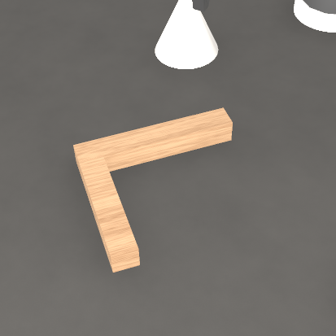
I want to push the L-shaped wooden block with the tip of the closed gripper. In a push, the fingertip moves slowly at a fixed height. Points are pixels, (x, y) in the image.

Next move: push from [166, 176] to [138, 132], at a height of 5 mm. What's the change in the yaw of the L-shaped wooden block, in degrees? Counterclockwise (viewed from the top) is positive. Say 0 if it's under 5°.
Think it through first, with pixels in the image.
In the image, it goes mostly up.
The center of mass is at [135, 169]. Projected to the push's height, it's at [135, 174].
The push's line passes right of the center of mass.
Pushing up, right of the center of mass, turns it counterclockwise.
Answer: 21
